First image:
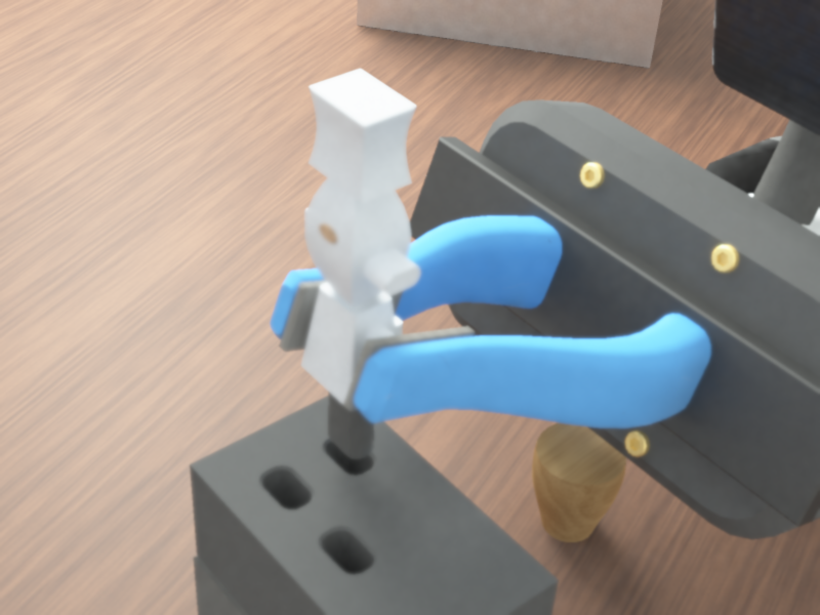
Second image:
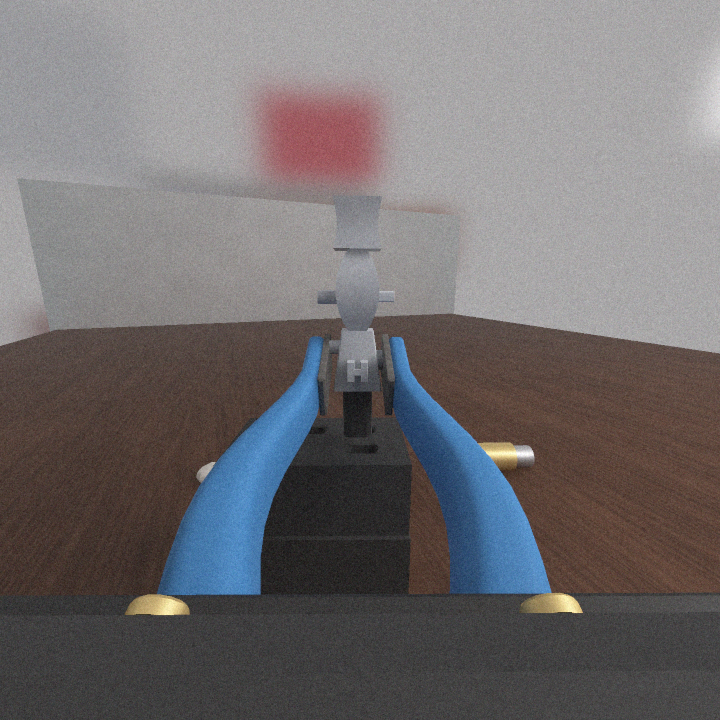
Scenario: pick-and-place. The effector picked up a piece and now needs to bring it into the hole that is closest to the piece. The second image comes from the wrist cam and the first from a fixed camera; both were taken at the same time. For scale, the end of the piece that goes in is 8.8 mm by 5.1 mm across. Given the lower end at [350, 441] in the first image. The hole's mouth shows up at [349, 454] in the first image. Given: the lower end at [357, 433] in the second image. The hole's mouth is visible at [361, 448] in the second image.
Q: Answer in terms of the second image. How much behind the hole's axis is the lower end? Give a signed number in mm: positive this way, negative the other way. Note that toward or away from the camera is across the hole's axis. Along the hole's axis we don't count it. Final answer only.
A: 1
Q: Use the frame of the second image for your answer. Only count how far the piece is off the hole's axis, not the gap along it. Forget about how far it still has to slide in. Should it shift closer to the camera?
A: Yes
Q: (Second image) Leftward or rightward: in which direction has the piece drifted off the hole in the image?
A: Leftward
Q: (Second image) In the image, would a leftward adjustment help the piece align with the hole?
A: No
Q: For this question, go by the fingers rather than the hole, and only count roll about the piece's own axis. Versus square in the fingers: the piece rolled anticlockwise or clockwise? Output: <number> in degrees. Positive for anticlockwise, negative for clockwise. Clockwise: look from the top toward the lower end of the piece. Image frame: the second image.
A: 0
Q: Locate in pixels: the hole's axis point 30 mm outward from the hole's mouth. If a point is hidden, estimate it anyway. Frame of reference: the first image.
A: [354, 321]
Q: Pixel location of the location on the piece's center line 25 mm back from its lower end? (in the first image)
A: [354, 329]
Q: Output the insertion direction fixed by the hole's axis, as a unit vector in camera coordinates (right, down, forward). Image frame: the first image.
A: [-0.05, 0.77, 0.63]
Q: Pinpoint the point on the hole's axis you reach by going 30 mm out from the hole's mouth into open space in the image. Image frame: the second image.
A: [361, 354]
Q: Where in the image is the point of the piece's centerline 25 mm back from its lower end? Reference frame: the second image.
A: [357, 355]
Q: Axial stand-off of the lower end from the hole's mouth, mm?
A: 4 mm
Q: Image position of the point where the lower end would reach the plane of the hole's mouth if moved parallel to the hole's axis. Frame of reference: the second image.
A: [357, 446]
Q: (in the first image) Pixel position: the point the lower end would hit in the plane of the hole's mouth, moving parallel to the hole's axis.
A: [349, 460]
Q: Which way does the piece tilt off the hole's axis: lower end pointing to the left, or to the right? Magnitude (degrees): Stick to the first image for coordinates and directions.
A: 0°
